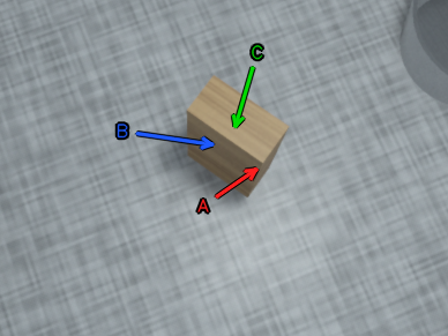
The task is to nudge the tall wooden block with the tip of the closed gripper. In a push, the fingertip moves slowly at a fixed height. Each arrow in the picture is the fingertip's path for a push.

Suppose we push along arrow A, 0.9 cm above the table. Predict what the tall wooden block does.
It slides, and turns counterclockwise by about 20° (seen from above).
